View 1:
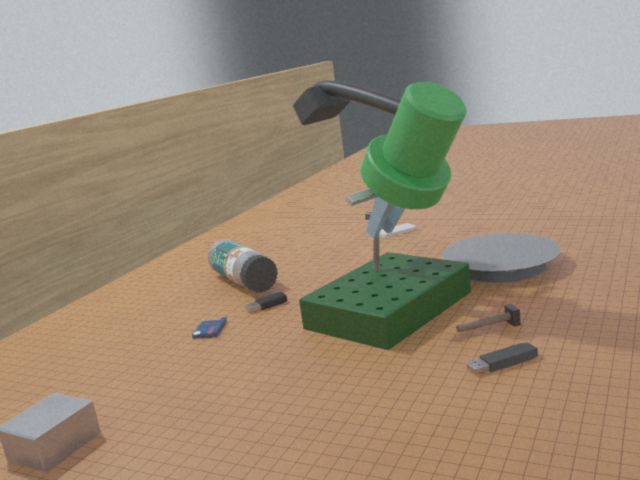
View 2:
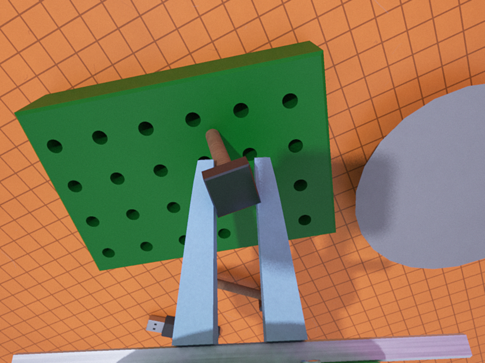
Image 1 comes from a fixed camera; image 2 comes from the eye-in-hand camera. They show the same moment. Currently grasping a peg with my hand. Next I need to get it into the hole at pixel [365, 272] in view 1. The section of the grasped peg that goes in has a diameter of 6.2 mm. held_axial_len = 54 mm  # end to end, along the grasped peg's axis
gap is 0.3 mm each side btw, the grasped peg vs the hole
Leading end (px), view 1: (376, 268)
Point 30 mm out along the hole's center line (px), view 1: (362, 242)
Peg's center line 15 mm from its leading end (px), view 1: (376, 253)
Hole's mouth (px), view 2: (193, 119)
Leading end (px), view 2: (212, 135)
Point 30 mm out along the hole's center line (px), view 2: (184, 147)
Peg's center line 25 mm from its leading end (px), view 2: (220, 156)
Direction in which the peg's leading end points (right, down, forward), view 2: [-0.20, -0.44, 0.88]
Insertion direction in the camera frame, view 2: [-0.02, -0.49, 0.87]
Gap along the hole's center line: 2.5 mm
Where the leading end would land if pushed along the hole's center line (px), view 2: (212, 133)
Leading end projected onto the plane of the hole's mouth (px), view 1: (376, 271)
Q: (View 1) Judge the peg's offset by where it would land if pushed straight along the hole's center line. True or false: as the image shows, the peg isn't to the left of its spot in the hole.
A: True
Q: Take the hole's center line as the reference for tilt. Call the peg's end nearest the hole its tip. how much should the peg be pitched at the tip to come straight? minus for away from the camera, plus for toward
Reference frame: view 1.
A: -9°
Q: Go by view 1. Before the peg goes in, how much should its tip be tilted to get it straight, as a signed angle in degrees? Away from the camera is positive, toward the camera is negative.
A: +9°
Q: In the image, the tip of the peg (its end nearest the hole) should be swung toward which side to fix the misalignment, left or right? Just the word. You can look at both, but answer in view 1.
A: right
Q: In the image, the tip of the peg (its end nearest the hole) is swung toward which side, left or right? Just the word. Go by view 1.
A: left
